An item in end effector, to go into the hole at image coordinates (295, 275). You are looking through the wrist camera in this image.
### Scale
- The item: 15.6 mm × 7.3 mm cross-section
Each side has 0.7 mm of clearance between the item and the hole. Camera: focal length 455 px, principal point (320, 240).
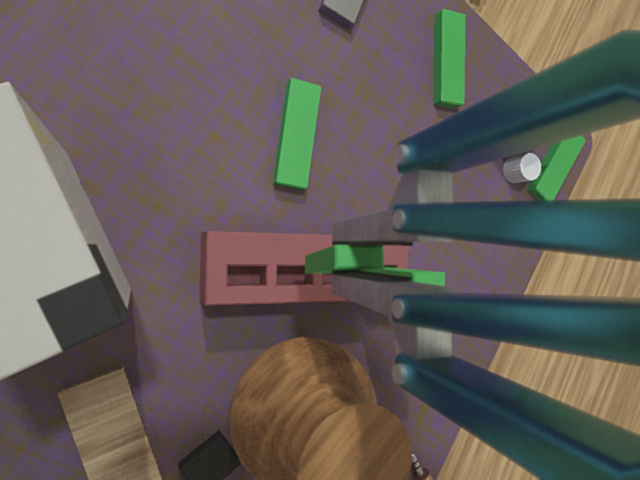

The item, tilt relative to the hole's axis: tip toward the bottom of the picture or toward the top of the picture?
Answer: Down
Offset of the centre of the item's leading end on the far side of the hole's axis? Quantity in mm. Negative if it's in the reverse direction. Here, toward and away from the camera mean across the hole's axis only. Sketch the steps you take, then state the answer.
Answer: Tip at (323, 264), hole at (295, 275)
Gap along the axis ≈ 19.4 mm
Pushed straight in, it lands at (307, 262)
Its miss has a component of 9.0 px to the far side
Scale that way ≈ 2.09 px/mm
Offset = 9.0 / 2.09 = 4.3 mm
Answer: 4.3
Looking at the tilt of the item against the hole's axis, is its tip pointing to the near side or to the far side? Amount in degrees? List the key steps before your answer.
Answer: If it were straight, the item would be seen about 22° from end-on
It's seen about 13° from end-on
Its back end leans 22 - 13 = 9° to the near side, so its tip points to the far side
Answer: Far side, 9 deg
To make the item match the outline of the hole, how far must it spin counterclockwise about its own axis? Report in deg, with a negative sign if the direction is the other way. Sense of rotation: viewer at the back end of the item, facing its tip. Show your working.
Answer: Across its tip, its midline runs from (322, 257) to (323, 271)
Matched to the hole, that would run from (323, 257) to (323, 271)
So it's rolled about 1° counterclockwise
Answer: -1
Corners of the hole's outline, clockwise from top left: (277, 265), (313, 266), (313, 285), (277, 285)
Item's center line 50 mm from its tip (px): (358, 257)
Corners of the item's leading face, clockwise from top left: (306, 257), (339, 257), (339, 271), (306, 271)
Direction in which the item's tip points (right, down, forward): [-0.21, 0.10, 0.97]
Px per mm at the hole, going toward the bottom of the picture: 2.2
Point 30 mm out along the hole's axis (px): (320, 280)
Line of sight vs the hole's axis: 19 deg
